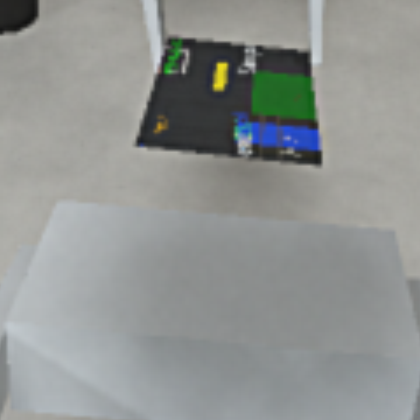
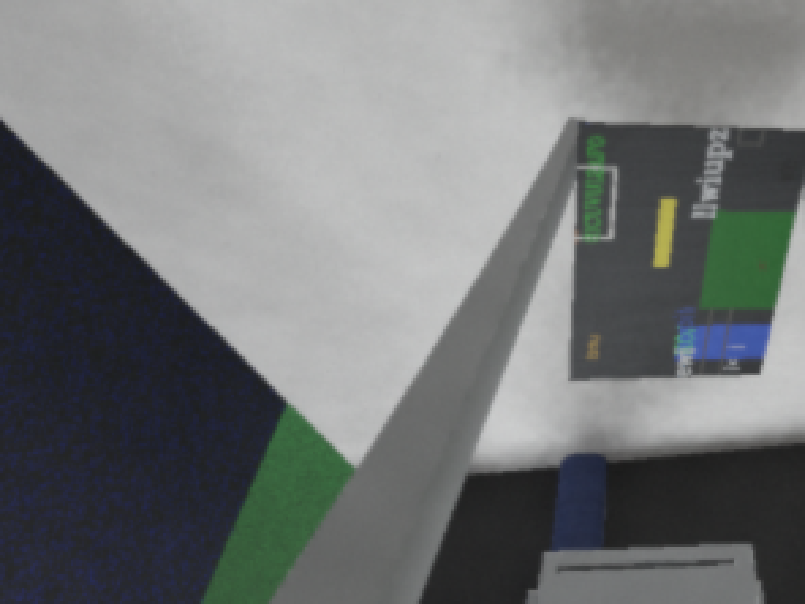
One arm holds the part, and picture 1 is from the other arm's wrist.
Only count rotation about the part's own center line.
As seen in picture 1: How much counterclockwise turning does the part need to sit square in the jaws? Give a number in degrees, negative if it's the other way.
10
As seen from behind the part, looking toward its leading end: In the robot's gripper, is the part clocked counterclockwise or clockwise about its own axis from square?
counterclockwise
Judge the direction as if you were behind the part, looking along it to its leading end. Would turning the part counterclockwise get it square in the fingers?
no
